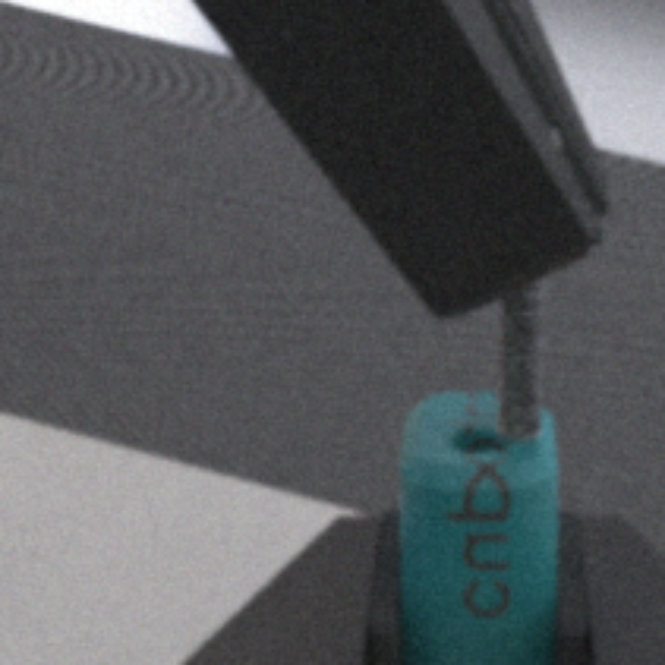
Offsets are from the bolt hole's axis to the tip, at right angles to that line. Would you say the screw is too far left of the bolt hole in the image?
No
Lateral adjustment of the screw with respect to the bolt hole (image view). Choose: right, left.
Left
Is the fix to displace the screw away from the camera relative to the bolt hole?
No
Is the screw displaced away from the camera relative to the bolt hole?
Yes
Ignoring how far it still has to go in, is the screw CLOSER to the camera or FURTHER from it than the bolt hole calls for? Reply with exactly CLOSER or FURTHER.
FURTHER
